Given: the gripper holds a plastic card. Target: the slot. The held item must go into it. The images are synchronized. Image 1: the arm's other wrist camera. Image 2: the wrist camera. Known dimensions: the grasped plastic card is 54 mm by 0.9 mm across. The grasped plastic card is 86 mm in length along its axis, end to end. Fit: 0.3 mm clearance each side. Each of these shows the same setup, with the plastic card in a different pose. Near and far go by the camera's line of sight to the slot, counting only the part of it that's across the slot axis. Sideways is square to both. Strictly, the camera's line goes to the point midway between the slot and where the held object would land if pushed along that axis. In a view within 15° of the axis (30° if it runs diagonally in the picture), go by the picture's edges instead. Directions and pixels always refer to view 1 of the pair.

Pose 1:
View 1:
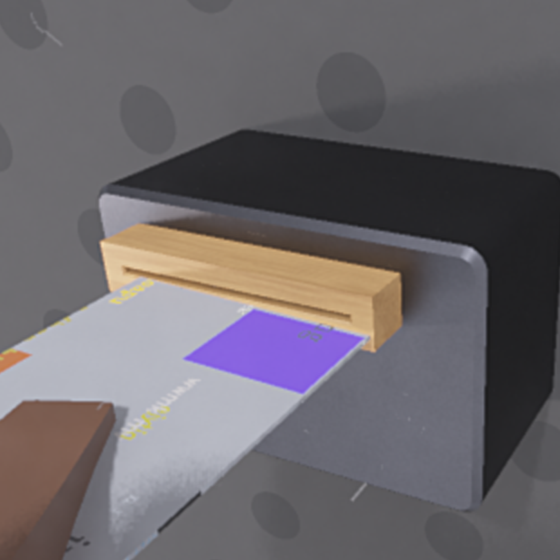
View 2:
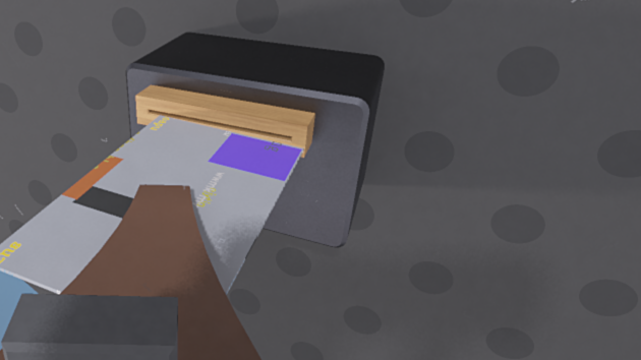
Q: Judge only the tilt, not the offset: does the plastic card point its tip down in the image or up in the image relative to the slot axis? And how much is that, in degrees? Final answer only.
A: 0.0 degrees
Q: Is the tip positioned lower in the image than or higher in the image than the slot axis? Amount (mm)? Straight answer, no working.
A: lower, 4 mm
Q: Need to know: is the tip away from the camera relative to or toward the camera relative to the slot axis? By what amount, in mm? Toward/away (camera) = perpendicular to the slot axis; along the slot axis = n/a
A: toward, 3 mm
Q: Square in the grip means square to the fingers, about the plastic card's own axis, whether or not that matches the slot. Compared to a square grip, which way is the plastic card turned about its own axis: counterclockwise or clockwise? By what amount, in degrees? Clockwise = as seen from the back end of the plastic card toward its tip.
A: 0.0 degrees
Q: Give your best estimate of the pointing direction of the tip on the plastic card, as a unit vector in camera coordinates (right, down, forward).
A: [0.40, -0.42, 0.81]

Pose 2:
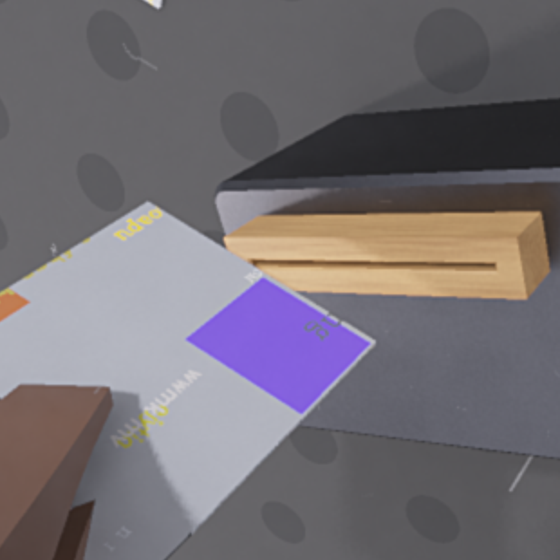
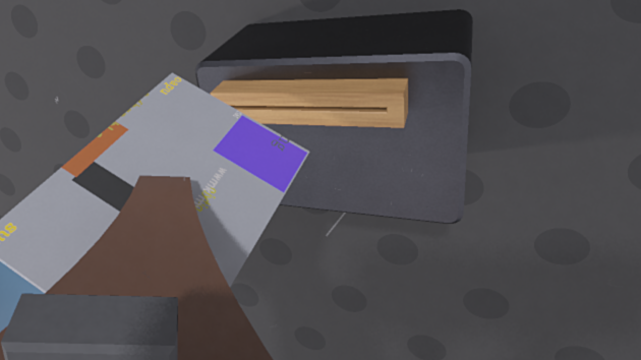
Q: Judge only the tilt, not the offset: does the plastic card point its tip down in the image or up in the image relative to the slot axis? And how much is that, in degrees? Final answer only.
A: up, 2.3 degrees
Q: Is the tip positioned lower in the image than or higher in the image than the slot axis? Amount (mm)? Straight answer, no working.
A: higher, 11 mm
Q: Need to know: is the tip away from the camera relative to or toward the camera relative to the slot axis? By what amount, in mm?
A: away, 15 mm
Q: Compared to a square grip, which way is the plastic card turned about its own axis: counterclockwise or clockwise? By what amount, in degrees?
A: clockwise, 19.0 degrees
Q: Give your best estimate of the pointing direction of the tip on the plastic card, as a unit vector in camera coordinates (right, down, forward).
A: [0.48, -0.54, 0.69]

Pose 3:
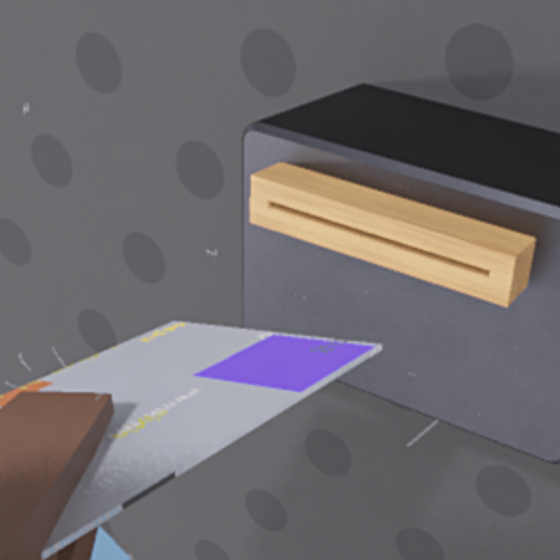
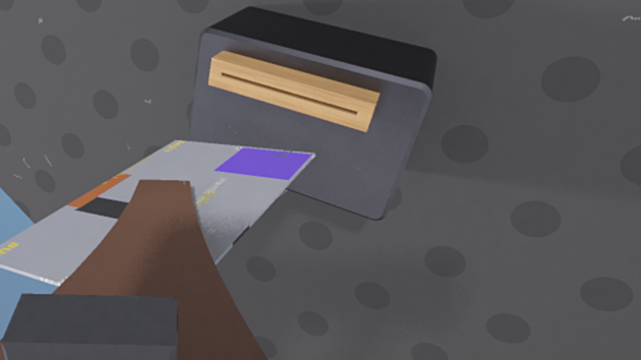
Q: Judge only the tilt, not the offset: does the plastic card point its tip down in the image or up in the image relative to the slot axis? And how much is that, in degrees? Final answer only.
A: down, 6.0 degrees
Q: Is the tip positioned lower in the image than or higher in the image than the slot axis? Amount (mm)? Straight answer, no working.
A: lower, 4 mm
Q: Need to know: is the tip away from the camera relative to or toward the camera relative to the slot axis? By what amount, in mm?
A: away, 12 mm
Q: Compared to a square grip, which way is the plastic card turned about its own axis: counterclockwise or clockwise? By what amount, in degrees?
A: counterclockwise, 11.7 degrees
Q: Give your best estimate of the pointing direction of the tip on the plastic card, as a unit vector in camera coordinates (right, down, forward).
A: [0.50, -0.33, 0.80]

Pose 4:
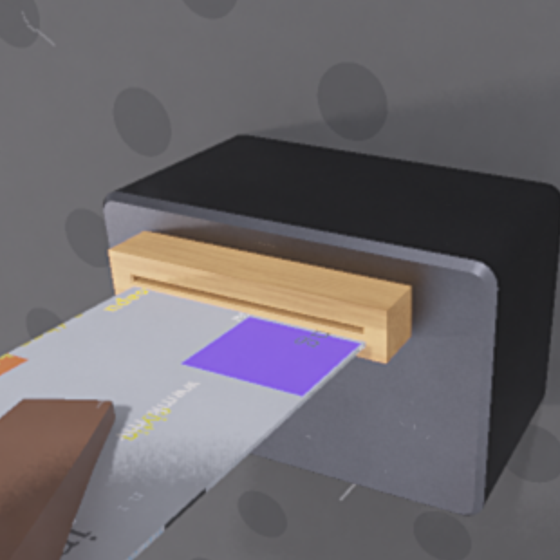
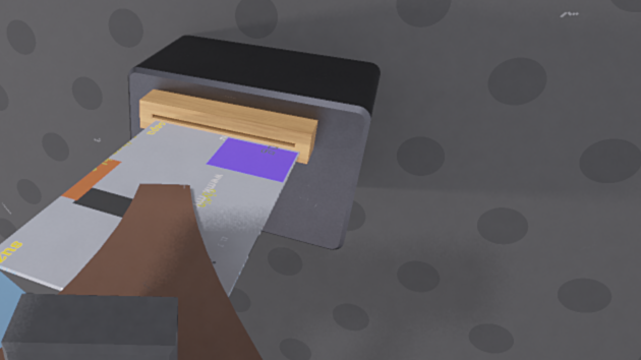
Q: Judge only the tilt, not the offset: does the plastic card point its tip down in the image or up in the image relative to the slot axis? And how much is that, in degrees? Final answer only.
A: down, 2.1 degrees
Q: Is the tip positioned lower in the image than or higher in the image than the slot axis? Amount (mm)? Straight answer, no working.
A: lower, 2 mm
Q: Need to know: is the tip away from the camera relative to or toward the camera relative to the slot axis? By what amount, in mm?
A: toward, 2 mm
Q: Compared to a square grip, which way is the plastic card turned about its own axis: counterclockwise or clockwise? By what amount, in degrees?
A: 0.0 degrees
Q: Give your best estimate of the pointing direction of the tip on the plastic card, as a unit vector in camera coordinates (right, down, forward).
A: [0.37, -0.40, 0.84]
